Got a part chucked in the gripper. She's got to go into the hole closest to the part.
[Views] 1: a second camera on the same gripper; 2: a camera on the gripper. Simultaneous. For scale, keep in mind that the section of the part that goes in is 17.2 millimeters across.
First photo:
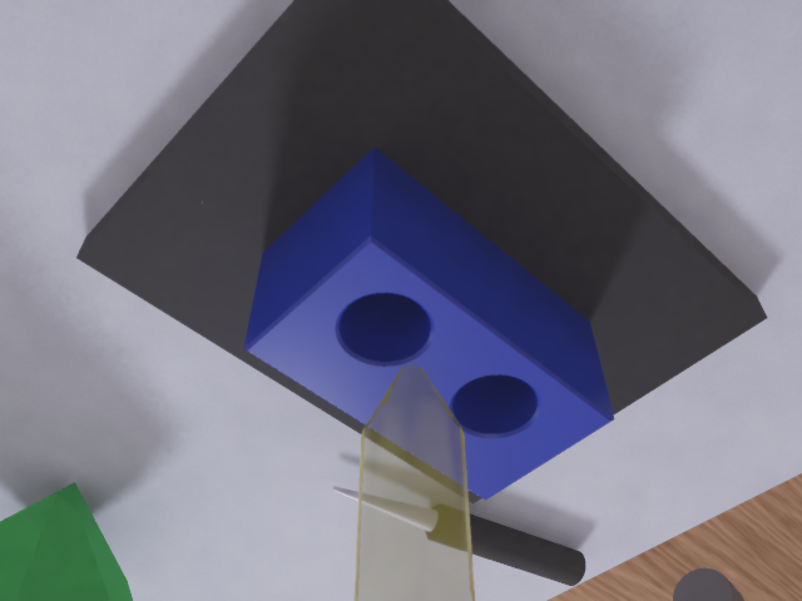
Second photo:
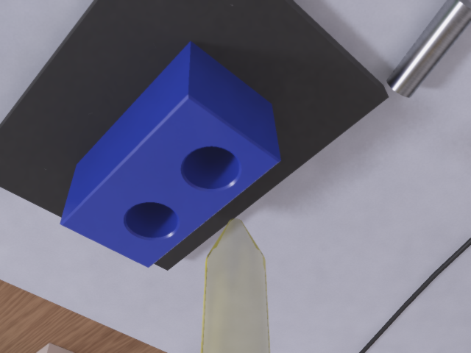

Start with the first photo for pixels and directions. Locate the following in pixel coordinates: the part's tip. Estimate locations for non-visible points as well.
[411, 372]

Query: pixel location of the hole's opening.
[384, 330]

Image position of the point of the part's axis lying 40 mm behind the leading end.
[414, 571]

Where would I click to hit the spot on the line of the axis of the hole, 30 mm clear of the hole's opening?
[382, 443]

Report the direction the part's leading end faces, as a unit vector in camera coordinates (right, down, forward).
[0.00, -0.67, 0.75]

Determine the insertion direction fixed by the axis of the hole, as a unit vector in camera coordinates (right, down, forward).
[0.00, -0.64, 0.77]

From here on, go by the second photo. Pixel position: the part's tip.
[235, 223]

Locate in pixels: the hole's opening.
[211, 169]

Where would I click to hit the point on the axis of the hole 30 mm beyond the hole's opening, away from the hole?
[211, 238]

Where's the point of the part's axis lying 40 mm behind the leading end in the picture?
[235, 339]

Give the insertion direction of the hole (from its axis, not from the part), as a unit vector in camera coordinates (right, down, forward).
[-0.04, -0.67, 0.74]

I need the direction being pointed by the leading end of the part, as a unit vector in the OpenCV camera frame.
[0.00, -0.67, 0.75]

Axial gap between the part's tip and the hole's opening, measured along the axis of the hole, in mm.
19.4 mm

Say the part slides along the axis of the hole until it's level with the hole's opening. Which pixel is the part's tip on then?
[233, 180]

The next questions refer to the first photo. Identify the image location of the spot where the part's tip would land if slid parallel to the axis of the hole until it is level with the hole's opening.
[410, 303]

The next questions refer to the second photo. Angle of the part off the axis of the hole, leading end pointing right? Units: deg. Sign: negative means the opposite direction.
+2

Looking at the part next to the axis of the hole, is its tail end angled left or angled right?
left

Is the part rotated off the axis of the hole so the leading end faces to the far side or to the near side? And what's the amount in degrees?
0°

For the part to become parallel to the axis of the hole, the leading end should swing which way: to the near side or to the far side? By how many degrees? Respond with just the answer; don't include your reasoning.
0°

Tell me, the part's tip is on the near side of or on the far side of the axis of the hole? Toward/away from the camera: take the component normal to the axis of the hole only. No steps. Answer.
far side

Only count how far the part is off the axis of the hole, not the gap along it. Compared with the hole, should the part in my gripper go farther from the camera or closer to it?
It should go closer to the camera.
